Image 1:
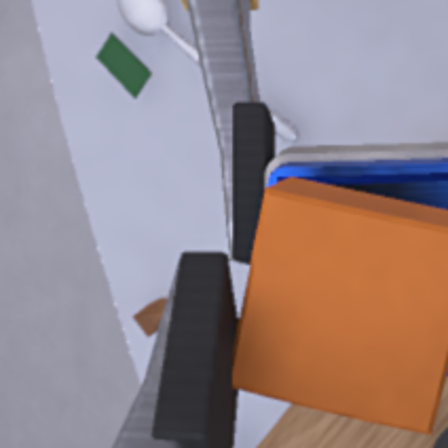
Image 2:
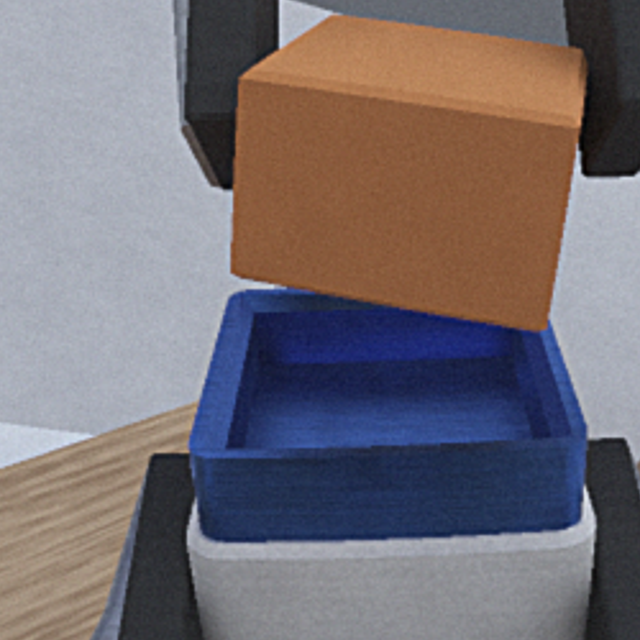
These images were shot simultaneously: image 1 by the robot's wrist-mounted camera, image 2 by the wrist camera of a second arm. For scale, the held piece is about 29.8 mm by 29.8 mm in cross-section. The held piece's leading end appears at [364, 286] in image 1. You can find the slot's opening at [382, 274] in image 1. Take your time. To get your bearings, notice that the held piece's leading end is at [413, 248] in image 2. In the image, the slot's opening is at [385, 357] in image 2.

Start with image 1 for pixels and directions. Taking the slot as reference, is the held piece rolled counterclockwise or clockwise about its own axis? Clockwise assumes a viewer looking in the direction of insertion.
clockwise
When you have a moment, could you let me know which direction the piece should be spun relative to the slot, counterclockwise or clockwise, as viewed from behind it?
Counterclockwise
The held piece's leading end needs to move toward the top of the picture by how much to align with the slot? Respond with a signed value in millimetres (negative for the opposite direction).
-1
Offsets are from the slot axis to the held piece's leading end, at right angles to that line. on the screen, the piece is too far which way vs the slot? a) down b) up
b
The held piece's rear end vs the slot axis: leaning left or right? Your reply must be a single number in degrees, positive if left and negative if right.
7
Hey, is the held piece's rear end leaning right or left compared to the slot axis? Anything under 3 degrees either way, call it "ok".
left
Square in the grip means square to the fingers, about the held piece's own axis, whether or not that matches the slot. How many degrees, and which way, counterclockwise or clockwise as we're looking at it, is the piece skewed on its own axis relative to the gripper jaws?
13 degrees clockwise
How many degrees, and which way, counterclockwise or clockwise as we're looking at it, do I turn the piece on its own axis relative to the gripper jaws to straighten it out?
13 degrees counterclockwise
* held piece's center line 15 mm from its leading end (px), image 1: [353, 307]
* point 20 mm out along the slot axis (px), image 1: [387, 302]
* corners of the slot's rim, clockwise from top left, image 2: [253, 300], [512, 291], [553, 428], [222, 439]
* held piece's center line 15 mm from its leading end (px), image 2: [429, 109]
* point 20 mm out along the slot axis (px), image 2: [379, 185]
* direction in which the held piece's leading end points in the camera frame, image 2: [-0.09, 0.94, 0.34]
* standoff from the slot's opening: 13 mm
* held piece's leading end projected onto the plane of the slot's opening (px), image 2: [416, 361]
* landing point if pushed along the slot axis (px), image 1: [362, 269]
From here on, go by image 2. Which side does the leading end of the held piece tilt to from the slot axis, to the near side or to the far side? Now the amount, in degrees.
1 degree to the far side
